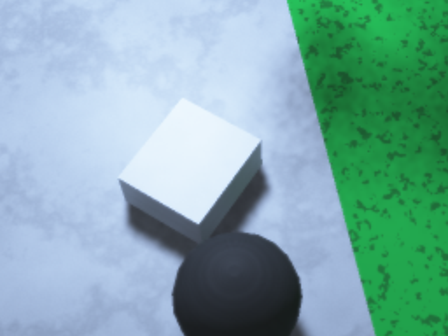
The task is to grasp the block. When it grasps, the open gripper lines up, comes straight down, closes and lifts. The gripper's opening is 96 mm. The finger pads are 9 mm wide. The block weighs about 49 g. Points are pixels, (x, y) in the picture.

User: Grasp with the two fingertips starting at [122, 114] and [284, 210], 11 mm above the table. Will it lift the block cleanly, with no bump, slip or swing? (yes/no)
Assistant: yes
